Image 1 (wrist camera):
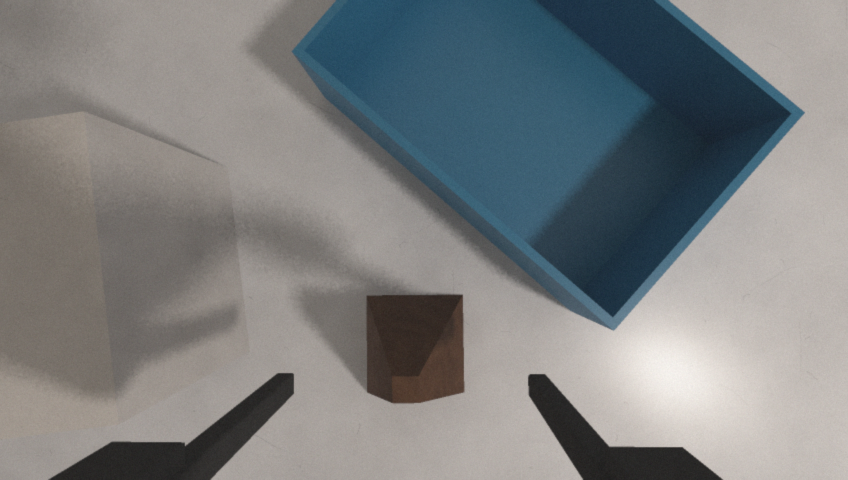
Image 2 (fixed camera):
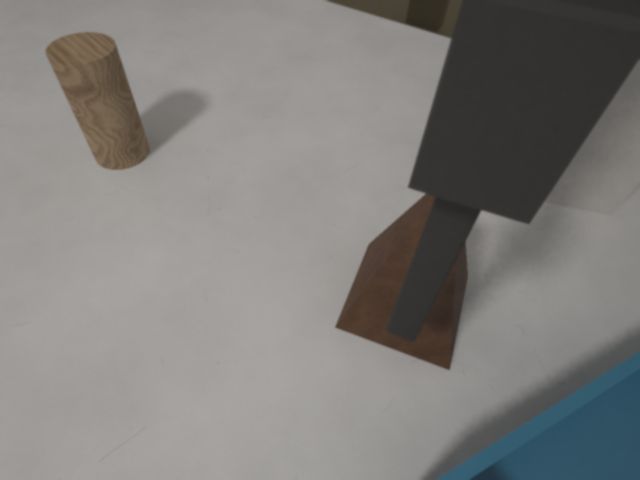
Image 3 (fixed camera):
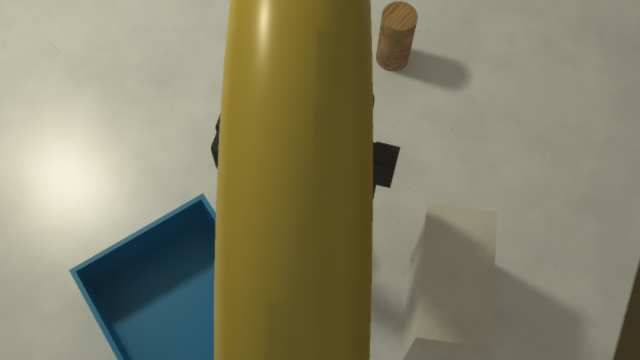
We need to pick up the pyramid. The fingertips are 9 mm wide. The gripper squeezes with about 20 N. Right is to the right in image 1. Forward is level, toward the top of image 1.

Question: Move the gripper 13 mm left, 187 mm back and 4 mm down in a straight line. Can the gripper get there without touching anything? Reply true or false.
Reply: true
